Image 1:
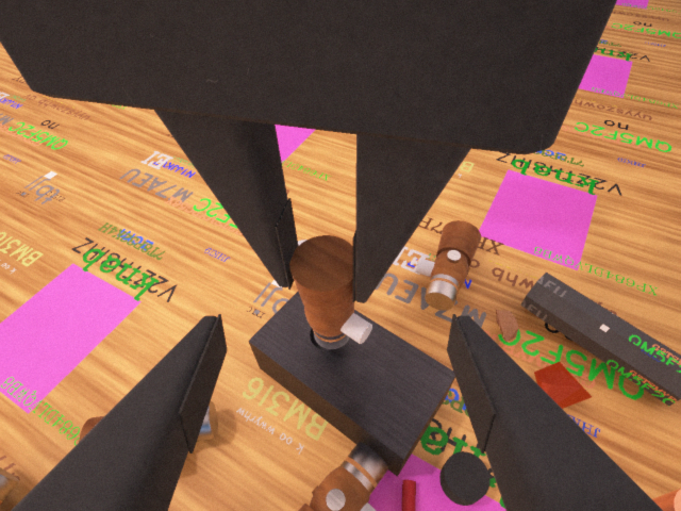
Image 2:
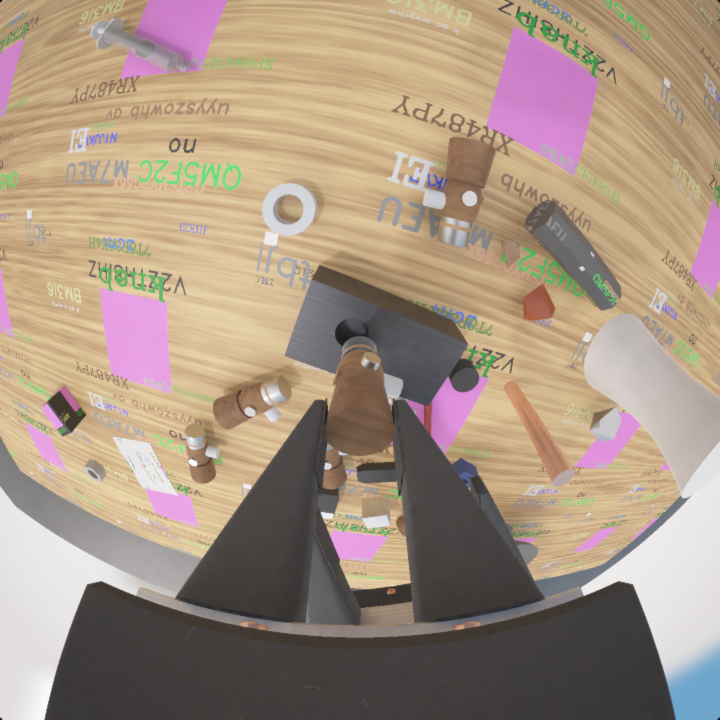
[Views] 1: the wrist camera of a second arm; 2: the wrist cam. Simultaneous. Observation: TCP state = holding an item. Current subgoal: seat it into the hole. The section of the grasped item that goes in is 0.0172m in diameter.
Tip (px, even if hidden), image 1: [332, 333]
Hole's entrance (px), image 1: [327, 334]
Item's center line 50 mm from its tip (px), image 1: [325, 271]
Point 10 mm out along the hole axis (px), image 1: [326, 323]
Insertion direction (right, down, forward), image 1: [0.03, 0.62, 0.78]
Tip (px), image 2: [359, 350]
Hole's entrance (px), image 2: [352, 334]
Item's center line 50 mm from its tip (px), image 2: [359, 422]
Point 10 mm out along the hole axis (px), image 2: [351, 343]
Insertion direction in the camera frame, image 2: [0.00, -0.51, 0.86]
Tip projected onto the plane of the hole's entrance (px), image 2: [359, 341]
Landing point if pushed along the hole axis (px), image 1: [333, 343]
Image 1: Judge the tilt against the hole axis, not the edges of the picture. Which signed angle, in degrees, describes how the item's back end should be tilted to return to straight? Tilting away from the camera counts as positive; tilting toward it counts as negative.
+2°
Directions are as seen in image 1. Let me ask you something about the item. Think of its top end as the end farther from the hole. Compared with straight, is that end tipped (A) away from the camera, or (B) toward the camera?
B
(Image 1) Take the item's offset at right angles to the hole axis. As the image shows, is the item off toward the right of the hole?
Yes
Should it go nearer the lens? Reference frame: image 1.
No
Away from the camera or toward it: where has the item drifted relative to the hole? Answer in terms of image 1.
Toward it
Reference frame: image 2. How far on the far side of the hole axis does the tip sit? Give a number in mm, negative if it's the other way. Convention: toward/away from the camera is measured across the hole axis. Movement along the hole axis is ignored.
4.1
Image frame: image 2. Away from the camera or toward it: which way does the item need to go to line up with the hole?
toward
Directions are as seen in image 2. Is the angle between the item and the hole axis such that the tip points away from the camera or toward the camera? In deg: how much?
Toward, 2°
